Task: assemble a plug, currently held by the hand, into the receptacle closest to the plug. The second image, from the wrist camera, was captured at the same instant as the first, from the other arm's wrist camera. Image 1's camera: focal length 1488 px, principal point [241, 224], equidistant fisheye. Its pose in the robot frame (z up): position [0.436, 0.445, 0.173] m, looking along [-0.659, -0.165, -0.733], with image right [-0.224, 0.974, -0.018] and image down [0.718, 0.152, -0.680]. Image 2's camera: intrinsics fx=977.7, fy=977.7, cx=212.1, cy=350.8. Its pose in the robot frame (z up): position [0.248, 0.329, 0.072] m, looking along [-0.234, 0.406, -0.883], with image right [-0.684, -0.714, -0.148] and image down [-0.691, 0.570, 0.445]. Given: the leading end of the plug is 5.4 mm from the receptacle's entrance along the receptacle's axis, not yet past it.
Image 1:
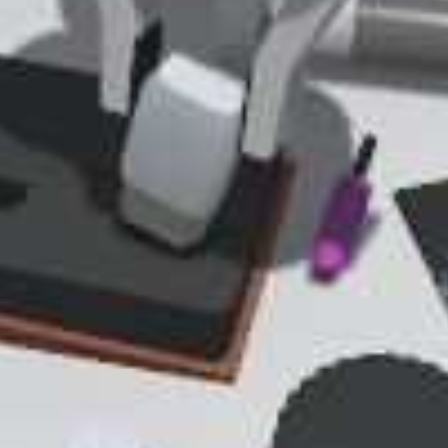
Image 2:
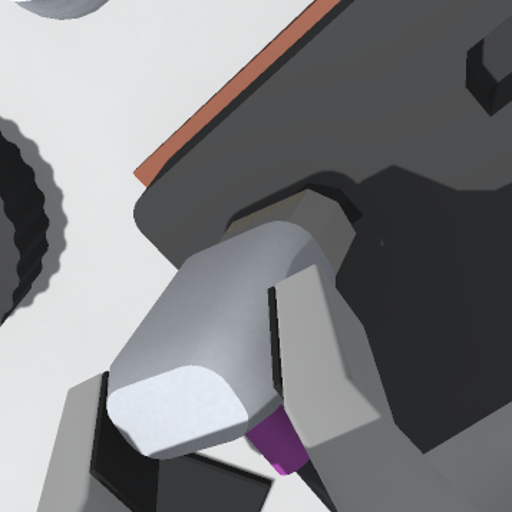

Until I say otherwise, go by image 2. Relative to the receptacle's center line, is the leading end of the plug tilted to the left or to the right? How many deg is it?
6 deg right

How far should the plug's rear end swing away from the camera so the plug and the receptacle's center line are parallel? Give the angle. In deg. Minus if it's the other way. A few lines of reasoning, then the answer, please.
If it were straight, the plug would be seen about 24° from end-on
It's seen about 34° from end-on
Its rear end leans 34 - 24 = 10° further from the camera, so its leading end points nearer to the camera
Answer: -10

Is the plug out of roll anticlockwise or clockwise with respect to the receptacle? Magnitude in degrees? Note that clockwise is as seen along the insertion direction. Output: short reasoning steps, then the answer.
Across its leading end, its midline runs from [269, 205] to [300, 254]
Matched to the receptacle, that would run from [264, 208] to [305, 252]
So it's rolled about 12° clockwise
Answer: 12 deg clockwise

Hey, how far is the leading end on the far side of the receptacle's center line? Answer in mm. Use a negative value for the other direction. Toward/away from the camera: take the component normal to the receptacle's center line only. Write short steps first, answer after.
Image 2: leading end at [285, 230], receptacle at [294, 232]
Image 1: leading end at [159, 219], receptacle at [166, 229]
Let g be the gap along the axis, d the offset away from image 2's camera, and s the offset to the right in image 2
s ≈ -1.4 mm
In image 2 it looks 0.2 mm out along the axis: 0.4 g + 0.92 d + 0.01 s = 0.2
In image 1 it looks 2.1 mm out along the axis: 0.66 g + 0.21 d + 0.72 s = 2.1
Solving: g = 5.4 mm, d = -2.1 mm
Answer: -2.1
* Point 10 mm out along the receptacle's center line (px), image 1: [167, 199]
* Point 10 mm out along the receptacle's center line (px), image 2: [285, 257]
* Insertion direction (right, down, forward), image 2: [0.20, -0.49, 0.85]
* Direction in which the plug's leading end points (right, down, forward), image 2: [0.34, -0.57, 0.74]
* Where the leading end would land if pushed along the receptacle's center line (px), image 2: [289, 217]
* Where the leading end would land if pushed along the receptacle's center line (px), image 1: [159, 235]
